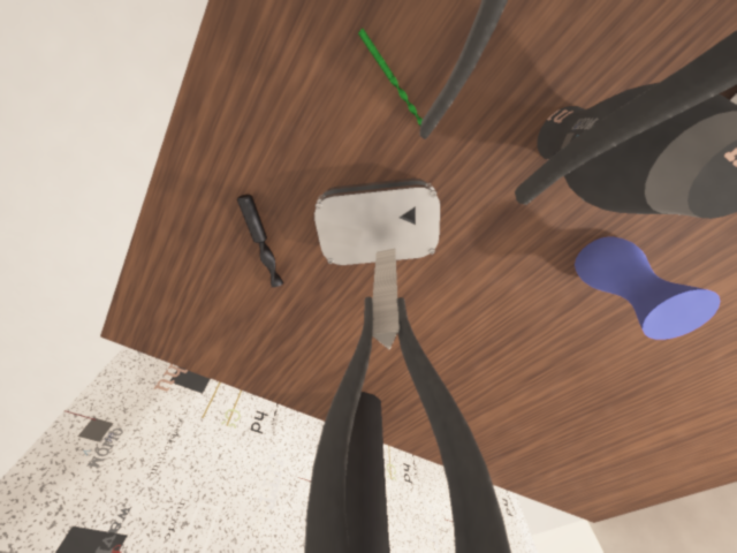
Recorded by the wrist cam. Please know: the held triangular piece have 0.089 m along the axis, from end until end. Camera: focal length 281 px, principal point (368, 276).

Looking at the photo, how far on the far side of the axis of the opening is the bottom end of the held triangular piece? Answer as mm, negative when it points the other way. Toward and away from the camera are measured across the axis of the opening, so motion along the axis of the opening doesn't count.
19.0
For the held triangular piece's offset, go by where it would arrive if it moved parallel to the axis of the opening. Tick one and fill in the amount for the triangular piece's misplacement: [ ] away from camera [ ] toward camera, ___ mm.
Away from camera, 19.0 mm
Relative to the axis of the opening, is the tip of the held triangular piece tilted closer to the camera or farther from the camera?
farther
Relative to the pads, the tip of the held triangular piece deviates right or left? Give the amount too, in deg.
4° right
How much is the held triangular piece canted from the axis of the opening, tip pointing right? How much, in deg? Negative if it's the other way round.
3
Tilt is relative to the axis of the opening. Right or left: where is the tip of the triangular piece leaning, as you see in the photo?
right
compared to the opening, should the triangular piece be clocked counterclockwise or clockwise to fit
counterclockwise
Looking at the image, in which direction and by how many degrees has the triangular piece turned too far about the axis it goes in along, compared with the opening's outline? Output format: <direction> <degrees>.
clockwise 22
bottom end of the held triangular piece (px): (386, 254)
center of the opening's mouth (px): (409, 216)
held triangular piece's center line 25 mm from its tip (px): (386, 271)
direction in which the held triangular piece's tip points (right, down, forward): [0.06, -0.54, 0.84]
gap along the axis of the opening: 15.9 mm
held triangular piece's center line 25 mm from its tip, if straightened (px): (389, 272)
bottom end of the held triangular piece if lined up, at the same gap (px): (412, 224)
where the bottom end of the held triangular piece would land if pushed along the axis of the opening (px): (385, 244)
